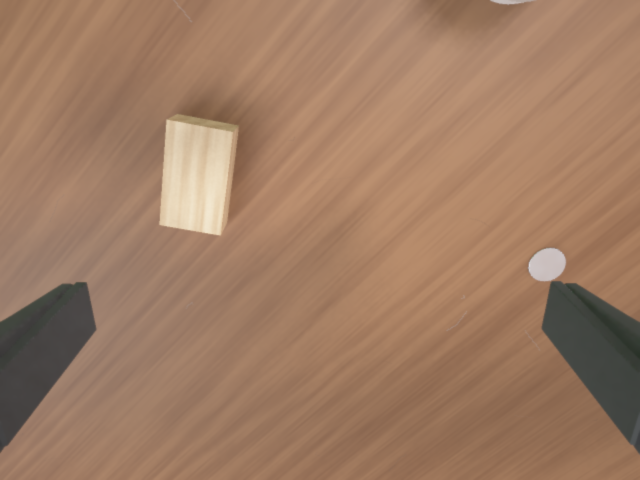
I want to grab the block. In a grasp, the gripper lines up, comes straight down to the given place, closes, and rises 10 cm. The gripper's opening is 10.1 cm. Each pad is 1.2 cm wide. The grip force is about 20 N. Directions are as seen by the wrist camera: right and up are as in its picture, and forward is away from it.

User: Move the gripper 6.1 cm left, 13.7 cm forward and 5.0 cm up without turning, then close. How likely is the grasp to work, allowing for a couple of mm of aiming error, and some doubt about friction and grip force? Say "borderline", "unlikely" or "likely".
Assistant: likely
